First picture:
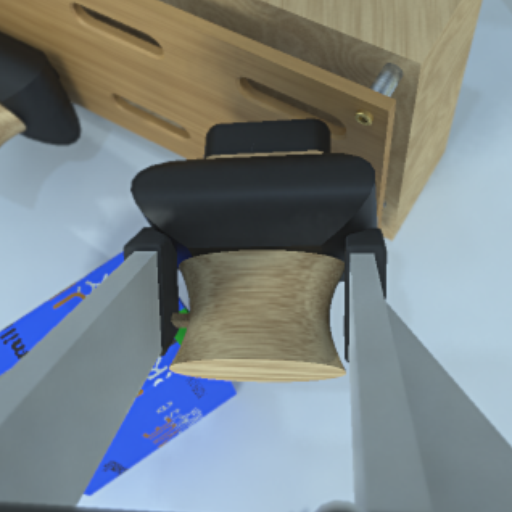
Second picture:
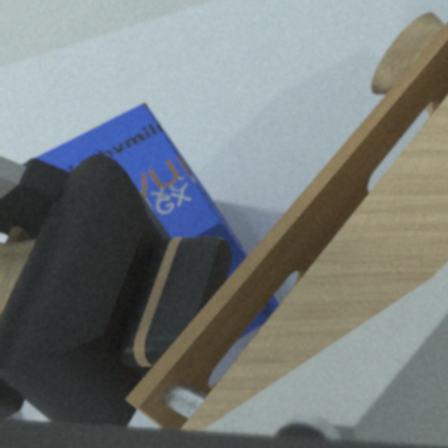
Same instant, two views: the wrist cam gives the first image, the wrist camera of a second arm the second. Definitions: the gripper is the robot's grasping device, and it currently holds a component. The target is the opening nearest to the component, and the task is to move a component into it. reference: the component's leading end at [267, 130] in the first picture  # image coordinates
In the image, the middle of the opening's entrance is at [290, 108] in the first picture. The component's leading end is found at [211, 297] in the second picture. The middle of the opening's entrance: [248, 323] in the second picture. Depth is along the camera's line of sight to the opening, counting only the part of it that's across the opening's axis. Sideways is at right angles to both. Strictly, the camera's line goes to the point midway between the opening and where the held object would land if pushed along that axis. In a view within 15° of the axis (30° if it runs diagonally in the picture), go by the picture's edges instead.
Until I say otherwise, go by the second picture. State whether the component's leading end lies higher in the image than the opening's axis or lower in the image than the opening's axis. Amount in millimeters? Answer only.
1.1 mm higher
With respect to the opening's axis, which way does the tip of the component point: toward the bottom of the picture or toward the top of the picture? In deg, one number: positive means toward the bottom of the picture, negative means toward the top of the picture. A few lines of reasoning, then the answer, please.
Tip at [211, 297]
30 mm back along its center line: [70, 301]
If it were straight, that would be at [109, 244]
The difference has a component of 69.4 px toward the bottom of the picture
At about 4.98 px/mm, that's 69.4 / 4.98 = 13.9 mm
Its tail end leans asin(13.9 / 30) = 28° that way, so its tip points toward the top of the picture
Answer: -28
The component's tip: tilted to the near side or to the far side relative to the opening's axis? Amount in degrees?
7 degrees to the far side
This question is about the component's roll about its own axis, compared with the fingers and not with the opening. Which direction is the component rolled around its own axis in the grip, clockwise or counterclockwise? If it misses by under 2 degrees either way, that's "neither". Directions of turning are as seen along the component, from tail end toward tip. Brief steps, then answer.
Across its tip, its midline runs from [193, 357] to [228, 243]
Square in the fingers, that would run from [195, 359] to [227, 241]
So it's rolled about 4° counterclockwise
Answer: Counterclockwise
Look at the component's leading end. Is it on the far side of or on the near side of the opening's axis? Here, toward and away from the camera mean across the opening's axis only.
Near side
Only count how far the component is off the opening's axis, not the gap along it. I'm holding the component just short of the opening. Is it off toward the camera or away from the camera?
It's off toward the camera.
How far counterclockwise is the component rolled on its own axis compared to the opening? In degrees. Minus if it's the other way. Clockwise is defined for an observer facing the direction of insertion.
4
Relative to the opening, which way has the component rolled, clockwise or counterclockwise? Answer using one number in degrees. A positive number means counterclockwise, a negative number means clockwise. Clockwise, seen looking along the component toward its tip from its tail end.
4
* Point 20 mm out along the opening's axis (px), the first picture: [247, 171]
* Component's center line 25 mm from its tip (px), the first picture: [263, 224]
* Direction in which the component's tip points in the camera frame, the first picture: [0.07, -0.90, 0.42]
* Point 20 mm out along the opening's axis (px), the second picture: [177, 285]
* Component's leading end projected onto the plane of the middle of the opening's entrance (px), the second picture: [245, 315]
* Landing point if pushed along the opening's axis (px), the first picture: [287, 101]
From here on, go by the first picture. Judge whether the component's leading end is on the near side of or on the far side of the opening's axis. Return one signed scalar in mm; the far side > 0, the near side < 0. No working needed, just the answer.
-2.4
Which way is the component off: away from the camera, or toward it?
toward
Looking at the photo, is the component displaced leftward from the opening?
Yes
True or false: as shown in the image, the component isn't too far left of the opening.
False
